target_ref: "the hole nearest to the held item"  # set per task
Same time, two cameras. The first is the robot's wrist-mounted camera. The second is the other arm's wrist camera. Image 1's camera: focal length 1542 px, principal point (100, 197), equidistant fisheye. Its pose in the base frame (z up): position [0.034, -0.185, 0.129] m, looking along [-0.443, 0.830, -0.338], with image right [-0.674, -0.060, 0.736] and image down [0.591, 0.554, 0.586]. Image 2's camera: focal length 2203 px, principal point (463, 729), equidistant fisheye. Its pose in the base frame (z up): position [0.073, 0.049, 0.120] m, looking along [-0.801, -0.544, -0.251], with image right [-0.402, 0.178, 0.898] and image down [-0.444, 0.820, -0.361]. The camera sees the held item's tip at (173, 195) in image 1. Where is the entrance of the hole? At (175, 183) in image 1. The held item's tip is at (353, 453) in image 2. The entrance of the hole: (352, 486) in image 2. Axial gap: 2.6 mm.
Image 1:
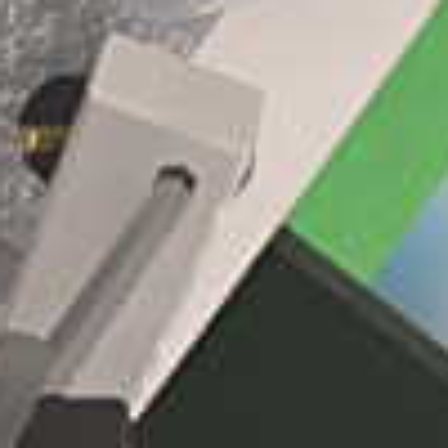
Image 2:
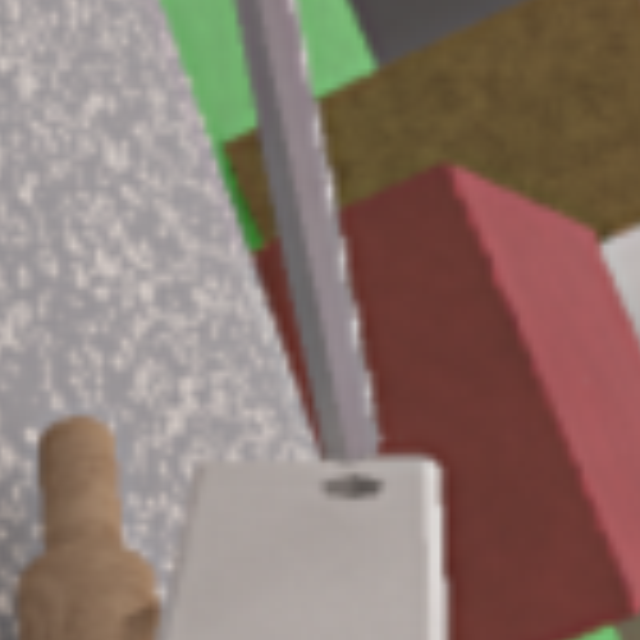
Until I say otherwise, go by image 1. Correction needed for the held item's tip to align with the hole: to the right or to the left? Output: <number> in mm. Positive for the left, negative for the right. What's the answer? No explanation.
0.0
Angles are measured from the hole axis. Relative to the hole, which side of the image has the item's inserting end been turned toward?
Right
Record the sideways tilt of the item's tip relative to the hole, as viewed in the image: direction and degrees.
Right, 10°
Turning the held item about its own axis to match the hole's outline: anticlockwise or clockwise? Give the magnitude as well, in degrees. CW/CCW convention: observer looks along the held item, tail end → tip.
Can't tell exactly from this view: somewhere between 14° clockwise and 15° anticlockwise. A closer look or another angle would help.
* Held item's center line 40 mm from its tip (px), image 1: (30, 401)
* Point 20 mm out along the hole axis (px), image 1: (150, 280)
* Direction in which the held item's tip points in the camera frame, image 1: [0.33, -0.42, 0.85]
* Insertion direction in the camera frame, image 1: [0.16, -0.46, 0.87]
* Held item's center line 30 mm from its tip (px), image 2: (274, 51)
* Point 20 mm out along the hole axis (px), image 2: (350, 219)
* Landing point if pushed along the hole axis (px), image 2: (353, 486)
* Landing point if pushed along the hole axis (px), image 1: (176, 183)
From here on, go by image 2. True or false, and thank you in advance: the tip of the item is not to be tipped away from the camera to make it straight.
True
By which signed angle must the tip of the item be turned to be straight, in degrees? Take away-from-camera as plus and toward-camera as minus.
-2°
